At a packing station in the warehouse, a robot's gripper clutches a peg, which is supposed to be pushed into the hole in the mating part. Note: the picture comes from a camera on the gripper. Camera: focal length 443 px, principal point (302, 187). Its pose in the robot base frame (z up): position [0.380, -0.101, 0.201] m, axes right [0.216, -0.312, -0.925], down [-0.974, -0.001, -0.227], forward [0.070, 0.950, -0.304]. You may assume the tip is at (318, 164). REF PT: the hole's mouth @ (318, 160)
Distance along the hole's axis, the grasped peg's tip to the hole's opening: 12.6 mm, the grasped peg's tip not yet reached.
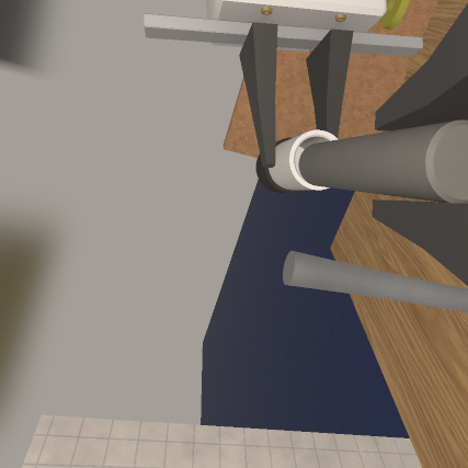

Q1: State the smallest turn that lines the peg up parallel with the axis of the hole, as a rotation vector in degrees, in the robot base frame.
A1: [0, 0, 3]

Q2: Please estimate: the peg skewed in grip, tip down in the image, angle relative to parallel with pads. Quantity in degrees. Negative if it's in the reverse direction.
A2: -2.9

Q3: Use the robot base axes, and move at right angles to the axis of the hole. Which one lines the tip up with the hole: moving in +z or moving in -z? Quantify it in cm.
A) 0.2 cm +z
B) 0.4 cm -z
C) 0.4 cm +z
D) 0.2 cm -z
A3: B

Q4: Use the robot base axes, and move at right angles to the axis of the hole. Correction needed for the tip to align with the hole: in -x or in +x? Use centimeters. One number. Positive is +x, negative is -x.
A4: 0.4

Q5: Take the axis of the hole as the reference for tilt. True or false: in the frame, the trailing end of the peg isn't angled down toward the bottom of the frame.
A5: False

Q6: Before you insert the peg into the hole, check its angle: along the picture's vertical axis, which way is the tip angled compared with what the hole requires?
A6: Up

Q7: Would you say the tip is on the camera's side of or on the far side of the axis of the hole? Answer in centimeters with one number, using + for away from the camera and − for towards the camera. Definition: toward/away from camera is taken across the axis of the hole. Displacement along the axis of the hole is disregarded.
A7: -0.5

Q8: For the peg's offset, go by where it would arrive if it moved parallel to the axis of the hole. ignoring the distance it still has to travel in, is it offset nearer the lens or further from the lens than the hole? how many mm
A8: nearer the lens, 5 mm

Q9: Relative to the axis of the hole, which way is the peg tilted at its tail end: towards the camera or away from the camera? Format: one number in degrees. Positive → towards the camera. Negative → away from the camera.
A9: 0.7

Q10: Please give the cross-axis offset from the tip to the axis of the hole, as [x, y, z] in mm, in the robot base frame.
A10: [3.5, -0.1, -3.5]

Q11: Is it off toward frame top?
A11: No
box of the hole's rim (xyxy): [295, 136, 340, 183]
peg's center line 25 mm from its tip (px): (343, 164)
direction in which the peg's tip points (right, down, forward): [-0.28, -0.04, 0.96]
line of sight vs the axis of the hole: 19.1°
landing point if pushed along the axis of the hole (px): (308, 166)
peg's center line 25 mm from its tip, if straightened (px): (343, 160)
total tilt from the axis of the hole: 2.9°
